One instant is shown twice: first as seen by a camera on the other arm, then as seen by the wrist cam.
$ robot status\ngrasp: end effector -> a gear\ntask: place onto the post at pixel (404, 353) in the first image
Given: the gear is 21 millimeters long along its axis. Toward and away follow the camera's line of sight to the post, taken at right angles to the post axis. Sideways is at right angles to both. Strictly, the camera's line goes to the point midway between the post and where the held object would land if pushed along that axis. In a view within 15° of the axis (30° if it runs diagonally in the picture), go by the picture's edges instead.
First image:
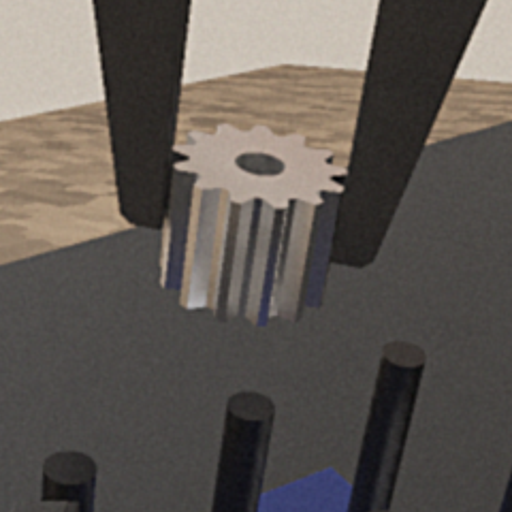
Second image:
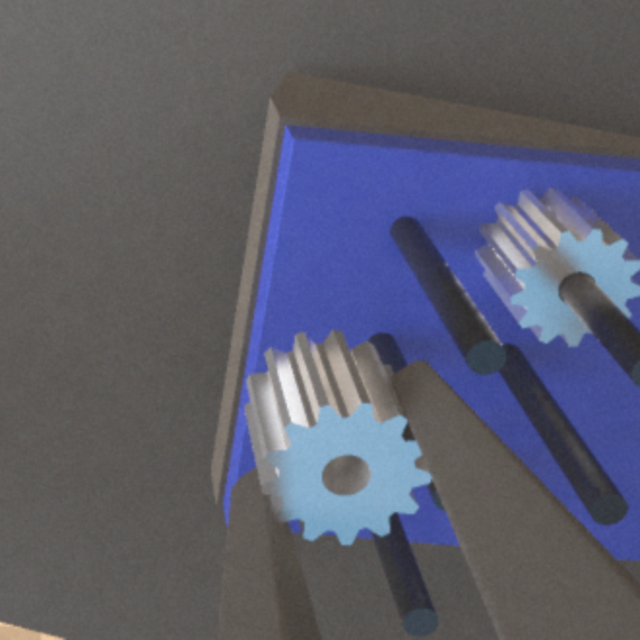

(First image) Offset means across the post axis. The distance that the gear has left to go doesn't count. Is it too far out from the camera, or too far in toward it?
Too far out from the camera, 12.5 mm.
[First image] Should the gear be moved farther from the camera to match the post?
No
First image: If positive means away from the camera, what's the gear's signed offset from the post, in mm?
+12.5 mm
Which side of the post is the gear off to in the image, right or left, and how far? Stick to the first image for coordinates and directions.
Left, 27.4 mm
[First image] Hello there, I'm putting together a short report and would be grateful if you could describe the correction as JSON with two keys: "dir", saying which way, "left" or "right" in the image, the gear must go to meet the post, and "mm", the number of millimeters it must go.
{"dir": "right", "mm": 27.4}
